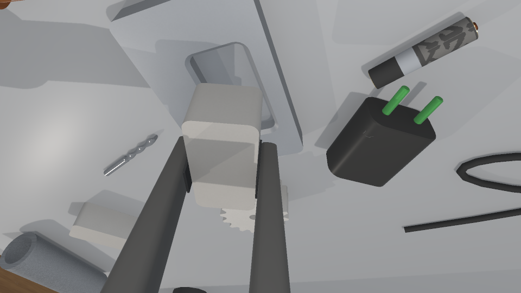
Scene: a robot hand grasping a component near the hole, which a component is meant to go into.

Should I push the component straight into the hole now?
Not yet. Turn the component 20.9 degrees counterclockwise, as seen from its back end. Then slide it straight in.
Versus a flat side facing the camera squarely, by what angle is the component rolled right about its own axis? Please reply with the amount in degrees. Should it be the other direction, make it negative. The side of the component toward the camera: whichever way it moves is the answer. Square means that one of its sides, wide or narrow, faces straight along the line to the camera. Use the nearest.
-9.2
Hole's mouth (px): [235, 98]
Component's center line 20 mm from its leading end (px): [223, 168]
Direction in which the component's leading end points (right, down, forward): [0.07, -0.72, 0.69]
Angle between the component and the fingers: 0.0 degrees
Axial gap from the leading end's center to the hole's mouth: 25.6 mm
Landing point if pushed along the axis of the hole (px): [236, 98]
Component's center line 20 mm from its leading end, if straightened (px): [225, 169]
